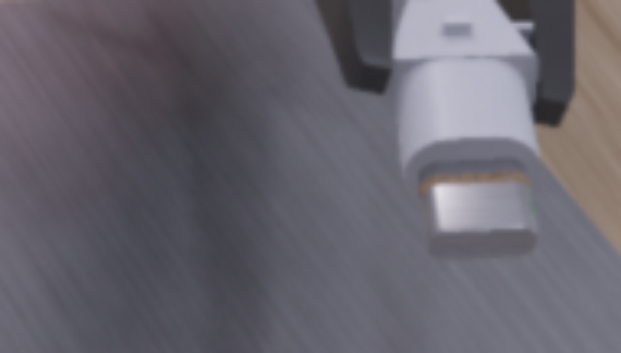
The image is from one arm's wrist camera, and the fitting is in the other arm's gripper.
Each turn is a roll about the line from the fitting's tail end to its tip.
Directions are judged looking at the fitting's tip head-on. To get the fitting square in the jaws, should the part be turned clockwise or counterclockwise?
Clockwise
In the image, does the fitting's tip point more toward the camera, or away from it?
Toward
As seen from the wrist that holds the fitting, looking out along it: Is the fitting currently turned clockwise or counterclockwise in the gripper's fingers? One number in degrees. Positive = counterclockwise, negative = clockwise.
-16
